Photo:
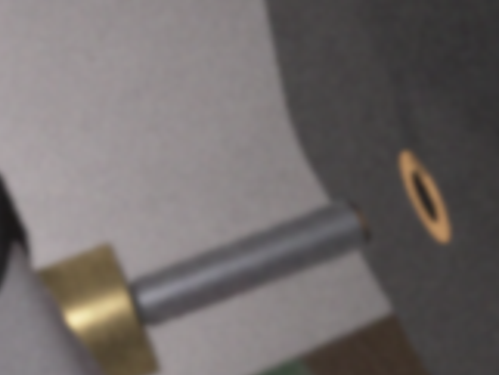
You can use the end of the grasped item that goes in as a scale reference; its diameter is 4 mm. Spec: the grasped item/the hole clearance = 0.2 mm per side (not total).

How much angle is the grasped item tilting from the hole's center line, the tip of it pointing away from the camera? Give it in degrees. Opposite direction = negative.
0

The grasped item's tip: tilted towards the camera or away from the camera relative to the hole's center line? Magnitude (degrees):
0°

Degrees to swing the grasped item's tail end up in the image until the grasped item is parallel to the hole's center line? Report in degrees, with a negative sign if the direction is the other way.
0
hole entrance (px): (424,196)
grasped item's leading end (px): (362,220)
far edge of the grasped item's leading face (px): (359,222)
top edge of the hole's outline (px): (412,169)
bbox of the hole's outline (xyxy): [410, 169, 439, 223]
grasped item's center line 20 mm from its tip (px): (110,314)
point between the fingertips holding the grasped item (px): (10,310)
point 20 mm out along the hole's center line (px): (168,291)
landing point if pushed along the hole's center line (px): (425,197)
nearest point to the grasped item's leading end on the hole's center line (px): (361,219)
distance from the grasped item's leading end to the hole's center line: 0.1 mm
